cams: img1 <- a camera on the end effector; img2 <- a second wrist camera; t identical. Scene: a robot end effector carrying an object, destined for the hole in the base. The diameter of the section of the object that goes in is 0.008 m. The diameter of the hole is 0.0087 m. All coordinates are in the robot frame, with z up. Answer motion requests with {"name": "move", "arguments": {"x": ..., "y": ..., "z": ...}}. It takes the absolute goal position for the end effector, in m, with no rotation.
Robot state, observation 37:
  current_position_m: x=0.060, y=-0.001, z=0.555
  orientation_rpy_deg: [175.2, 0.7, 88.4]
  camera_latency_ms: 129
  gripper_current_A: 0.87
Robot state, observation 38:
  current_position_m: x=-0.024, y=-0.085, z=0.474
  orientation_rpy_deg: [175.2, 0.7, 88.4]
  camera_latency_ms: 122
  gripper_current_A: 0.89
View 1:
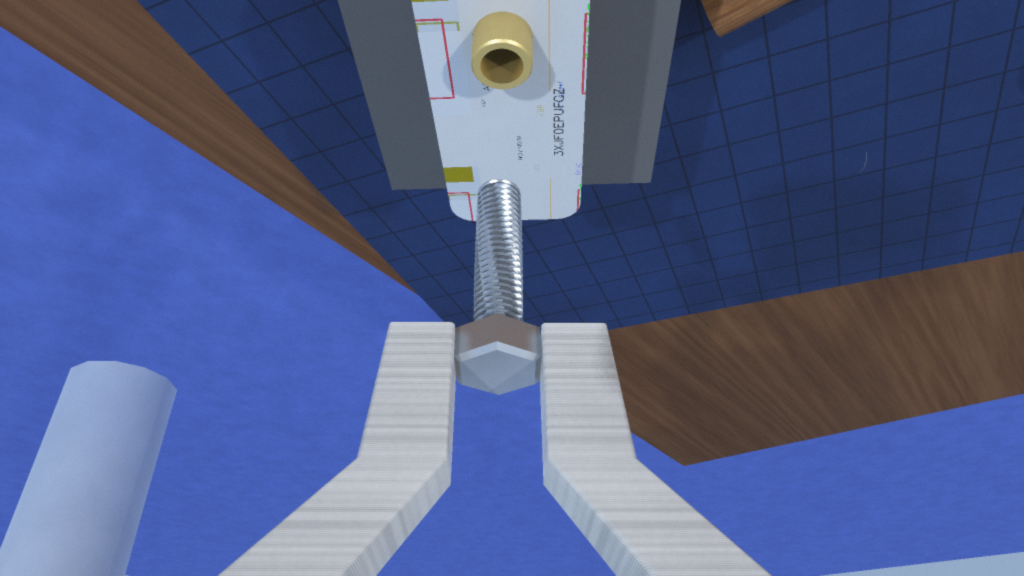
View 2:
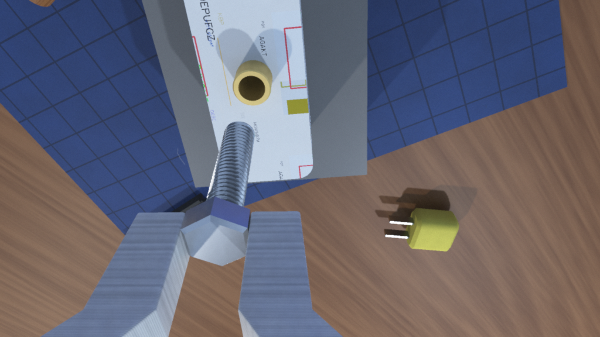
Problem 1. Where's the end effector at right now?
x=-0.024, y=-0.085, z=0.474

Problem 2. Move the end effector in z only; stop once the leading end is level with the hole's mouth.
{"name": "move", "arguments": {"x": -0.024, "y": -0.085, "z": 0.442}}

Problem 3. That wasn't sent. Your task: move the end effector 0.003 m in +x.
{"name": "move", "arguments": {"x": -0.021, "y": -0.085, "z": 0.474}}
